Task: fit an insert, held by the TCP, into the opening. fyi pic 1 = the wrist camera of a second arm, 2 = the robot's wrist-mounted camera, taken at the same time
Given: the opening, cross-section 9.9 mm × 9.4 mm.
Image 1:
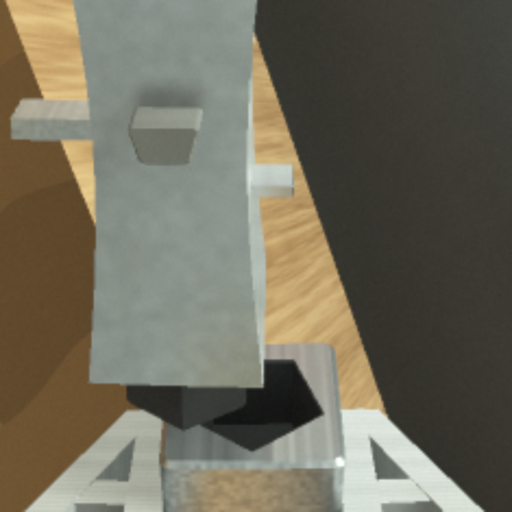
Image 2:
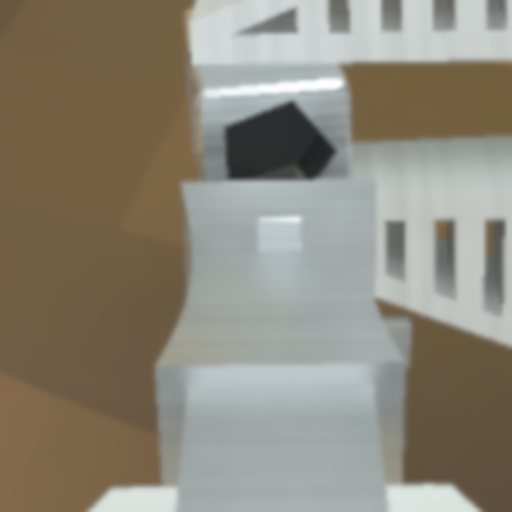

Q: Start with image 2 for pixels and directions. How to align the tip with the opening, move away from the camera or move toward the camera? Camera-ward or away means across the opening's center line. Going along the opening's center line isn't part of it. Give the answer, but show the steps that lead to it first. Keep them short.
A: Image 2: tip at (279, 207), opening at (276, 156)
Image 1: tip at (187, 394), opening at (252, 399)
Let g be the gap along the axis, d the offset away from image 2's camera, and s the offset to the right in image 2
s ≈ -0.8 mm
In image 2 it looks 4.3 mm out along the axis: 0.4 g + 0.92 d + 0.01 s = 4.3
In image 1 it looks 0.3 mm out along the axis: 0.73 g - 0.13 d - 0.67 s = 0.3
Solving: g = 0.5 mm, d = 4.5 mm
=> Toward
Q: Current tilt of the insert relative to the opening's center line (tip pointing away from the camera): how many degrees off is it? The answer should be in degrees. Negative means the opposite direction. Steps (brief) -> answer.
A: Tip at (279, 207)
30 mm back along its center line: (281, 388)
If it were straight, that would be at (325, 387)
The difference has a component of 9.3 px toward the camera
At about 12.19 px/mm, that's 9.3 / 12.19 = 0.8 mm
Its back end leans asin(0.8 / 30) = 2° that way, so its tip points away from the camera
=> 2
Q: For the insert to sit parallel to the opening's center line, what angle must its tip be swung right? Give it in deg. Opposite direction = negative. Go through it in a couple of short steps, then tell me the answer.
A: Tip at (279, 207)
30 mm back along its center line: (281, 388)
If it were straight, that would be at (325, 387)
The difference has a component of 42.7 px left
At about 14.49 px/mm, that's 42.7 / 14.49 = 2.9 mm
Its back end leans asin(2.9 / 30) = 6° that way, so its tip points right
=> -6
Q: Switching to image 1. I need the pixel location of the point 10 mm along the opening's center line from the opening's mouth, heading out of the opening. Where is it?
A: (251, 289)
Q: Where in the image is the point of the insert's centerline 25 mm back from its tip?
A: (178, 64)
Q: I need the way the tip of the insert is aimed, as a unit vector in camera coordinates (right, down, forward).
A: [0.00, 0.94, 0.35]
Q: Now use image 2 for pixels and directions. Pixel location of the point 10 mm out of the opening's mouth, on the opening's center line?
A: (289, 204)
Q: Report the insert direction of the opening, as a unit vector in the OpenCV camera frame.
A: [-0.08, -0.29, 0.95]
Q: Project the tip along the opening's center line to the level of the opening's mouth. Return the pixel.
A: (278, 204)
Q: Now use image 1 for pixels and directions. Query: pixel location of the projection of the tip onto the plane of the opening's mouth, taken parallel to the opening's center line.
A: (188, 399)
